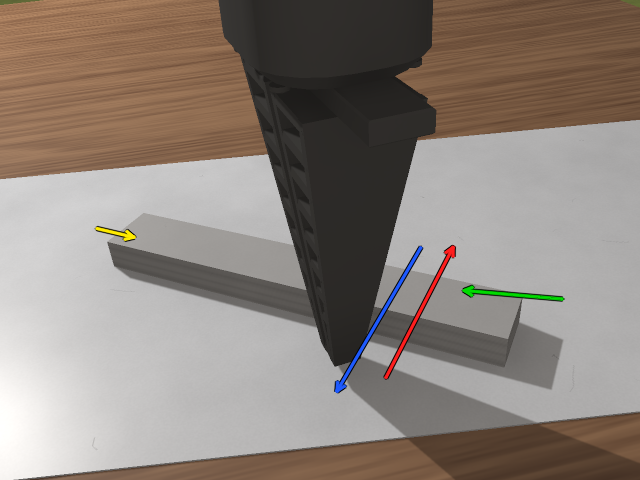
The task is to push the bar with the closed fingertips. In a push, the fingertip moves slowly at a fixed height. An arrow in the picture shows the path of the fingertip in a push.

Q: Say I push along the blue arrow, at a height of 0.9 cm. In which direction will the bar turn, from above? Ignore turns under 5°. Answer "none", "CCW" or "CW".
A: CW
